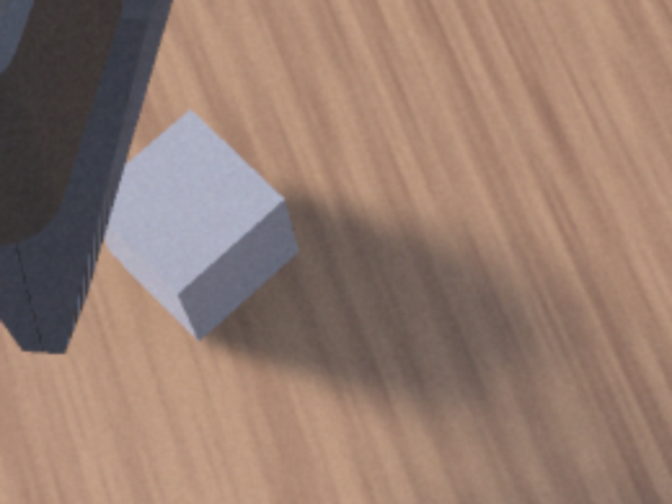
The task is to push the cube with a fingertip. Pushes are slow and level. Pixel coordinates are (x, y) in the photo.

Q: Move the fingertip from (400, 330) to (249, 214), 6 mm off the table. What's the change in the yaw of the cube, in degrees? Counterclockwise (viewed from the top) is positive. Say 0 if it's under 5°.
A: 49
